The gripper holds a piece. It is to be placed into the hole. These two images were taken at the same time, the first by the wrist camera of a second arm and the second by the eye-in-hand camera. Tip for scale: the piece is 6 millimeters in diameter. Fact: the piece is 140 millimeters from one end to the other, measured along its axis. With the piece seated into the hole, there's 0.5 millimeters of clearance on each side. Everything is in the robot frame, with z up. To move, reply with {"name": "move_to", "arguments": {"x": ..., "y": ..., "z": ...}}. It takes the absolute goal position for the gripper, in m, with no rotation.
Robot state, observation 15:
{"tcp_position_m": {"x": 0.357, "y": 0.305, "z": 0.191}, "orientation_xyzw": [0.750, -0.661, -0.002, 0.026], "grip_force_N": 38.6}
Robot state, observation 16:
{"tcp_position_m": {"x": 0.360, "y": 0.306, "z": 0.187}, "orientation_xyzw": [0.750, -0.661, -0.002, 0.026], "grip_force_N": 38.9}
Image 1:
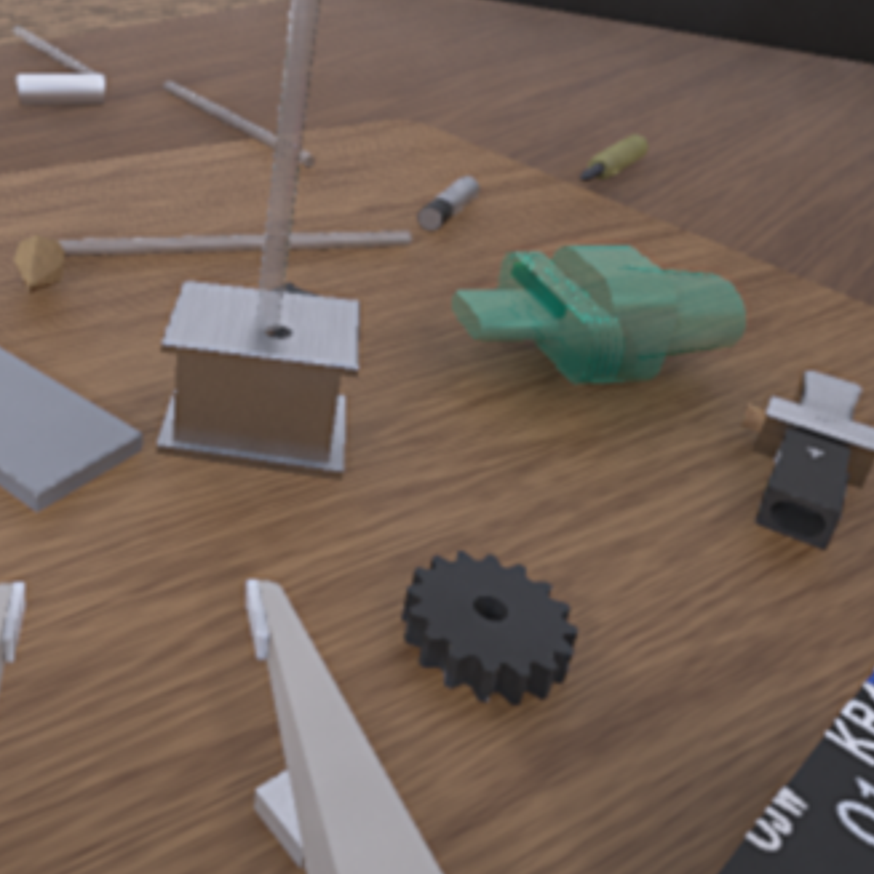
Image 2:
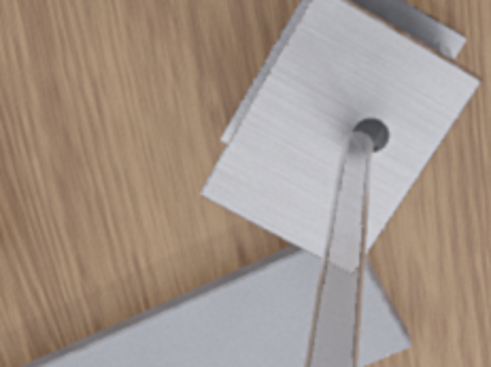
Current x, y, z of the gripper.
{"x": 0.360, "y": 0.306, "z": 0.187}
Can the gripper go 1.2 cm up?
{"name": "move_to", "arguments": {"x": 0.360, "y": 0.306, "z": 0.199}}
